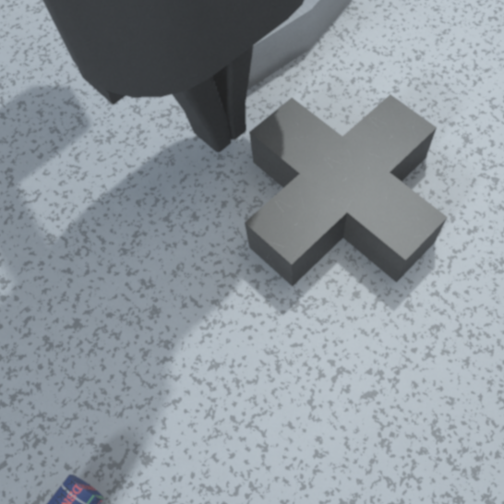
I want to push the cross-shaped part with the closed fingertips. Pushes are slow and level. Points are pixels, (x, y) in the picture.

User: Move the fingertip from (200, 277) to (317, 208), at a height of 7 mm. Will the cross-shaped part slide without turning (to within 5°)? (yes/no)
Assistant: yes
